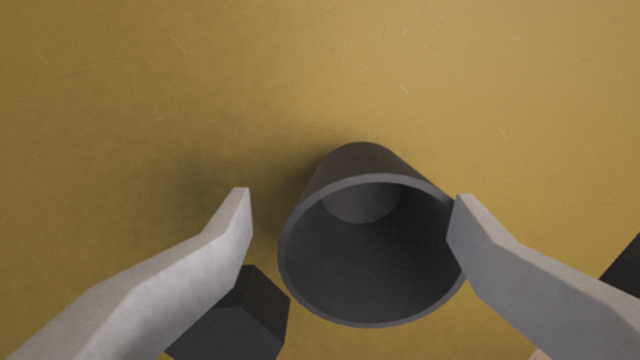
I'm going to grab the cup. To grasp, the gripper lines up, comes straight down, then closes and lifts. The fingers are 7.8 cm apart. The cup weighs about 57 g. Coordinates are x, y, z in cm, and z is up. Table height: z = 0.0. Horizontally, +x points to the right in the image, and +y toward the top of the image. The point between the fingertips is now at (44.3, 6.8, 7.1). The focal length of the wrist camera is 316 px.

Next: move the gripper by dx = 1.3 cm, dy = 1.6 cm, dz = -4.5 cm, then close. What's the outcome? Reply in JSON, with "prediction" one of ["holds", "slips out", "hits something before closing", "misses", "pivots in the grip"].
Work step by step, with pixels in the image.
Open fingertips: (294, 137) and (452, 141)
Their height above the table: 2.6 cm
Way in: clear.
The fingers overlap it by 4.4 cm from their tips.
They meet a corner or a slope.
That's too steep for friction to hold.
Answer: {"prediction": "slips out"}
